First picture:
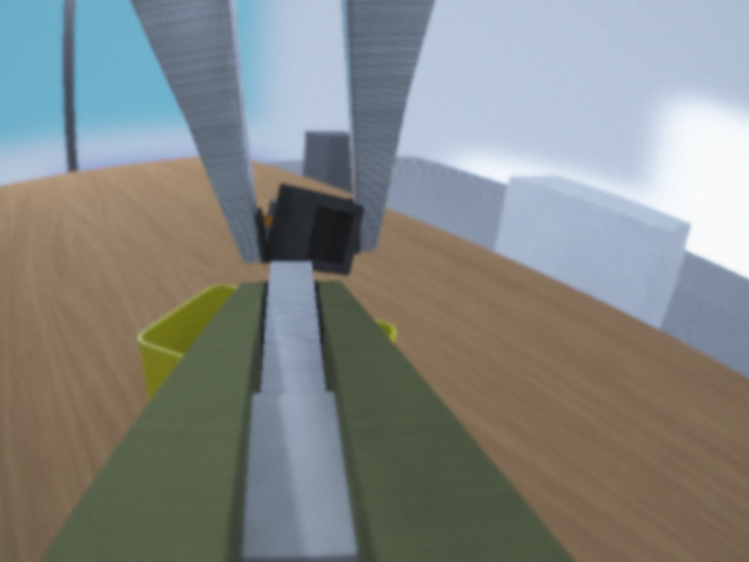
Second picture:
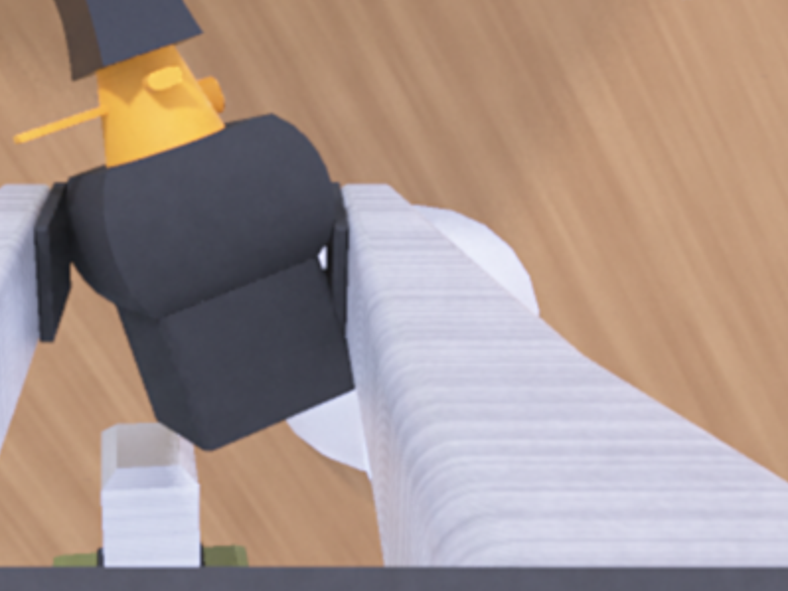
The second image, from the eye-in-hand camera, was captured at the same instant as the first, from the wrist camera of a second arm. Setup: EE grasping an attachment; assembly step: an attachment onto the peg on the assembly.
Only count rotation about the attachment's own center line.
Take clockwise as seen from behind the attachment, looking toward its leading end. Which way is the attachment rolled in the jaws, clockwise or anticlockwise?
Anticlockwise
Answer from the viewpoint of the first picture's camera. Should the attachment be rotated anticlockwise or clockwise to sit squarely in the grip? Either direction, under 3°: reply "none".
Anticlockwise
